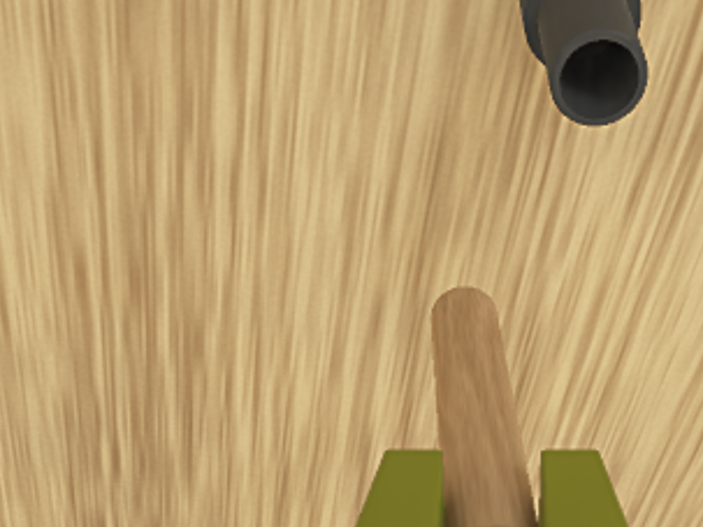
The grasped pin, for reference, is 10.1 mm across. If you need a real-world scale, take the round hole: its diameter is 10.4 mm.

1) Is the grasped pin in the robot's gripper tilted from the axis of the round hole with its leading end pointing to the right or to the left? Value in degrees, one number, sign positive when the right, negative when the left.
-3

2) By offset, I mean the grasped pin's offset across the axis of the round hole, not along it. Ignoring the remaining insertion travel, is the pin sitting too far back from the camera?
Yes.

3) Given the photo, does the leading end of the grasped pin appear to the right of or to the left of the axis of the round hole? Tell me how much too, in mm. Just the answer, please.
Left, 23.0 mm

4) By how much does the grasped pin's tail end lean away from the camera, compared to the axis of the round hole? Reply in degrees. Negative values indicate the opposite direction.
-12
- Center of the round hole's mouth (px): (599, 80)
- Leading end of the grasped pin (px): (464, 318)
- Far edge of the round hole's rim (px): (602, 118)
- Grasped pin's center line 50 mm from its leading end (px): (487, 500)
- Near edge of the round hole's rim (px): (596, 40)
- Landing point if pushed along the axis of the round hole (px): (463, 306)
